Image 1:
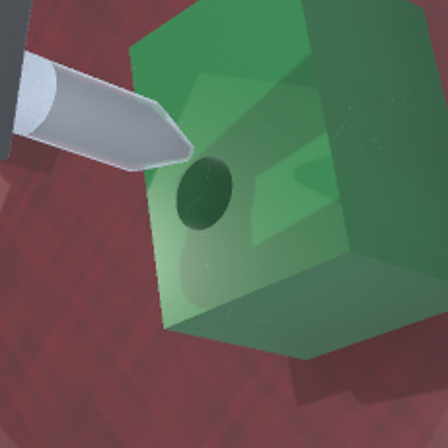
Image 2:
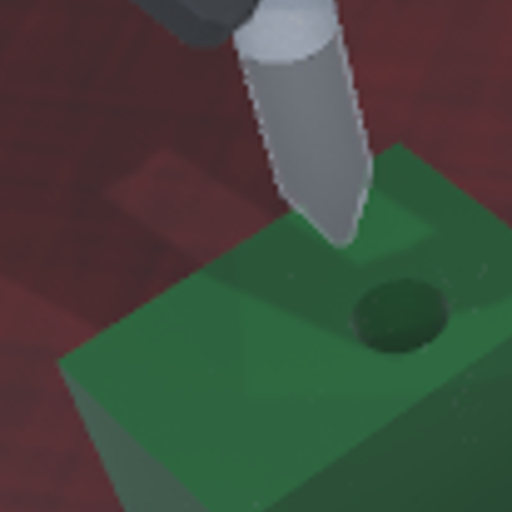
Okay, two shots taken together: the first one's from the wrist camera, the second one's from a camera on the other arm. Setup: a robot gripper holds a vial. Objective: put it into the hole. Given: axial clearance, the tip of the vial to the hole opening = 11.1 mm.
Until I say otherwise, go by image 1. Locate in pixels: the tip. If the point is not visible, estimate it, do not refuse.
(187, 152)
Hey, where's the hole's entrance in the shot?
(203, 193)
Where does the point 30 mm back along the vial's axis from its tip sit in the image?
(52, 103)
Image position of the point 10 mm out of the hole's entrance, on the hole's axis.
(163, 180)
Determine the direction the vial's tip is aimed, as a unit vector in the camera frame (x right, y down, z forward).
[0.81, 0.21, 0.55]
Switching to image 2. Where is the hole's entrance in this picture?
(400, 315)
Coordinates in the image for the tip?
(341, 237)
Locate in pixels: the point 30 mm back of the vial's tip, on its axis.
(293, 57)
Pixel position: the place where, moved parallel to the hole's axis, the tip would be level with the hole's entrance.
(356, 296)
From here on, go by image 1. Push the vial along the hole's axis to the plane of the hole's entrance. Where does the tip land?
(232, 167)
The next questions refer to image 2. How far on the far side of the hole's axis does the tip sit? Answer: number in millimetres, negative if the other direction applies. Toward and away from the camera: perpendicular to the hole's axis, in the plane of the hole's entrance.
5.3
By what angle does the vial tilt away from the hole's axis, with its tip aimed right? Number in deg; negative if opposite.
1
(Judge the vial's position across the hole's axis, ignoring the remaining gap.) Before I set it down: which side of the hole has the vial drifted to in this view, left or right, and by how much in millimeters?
Left, 5.2 millimeters
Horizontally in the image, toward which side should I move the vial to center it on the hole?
The right.
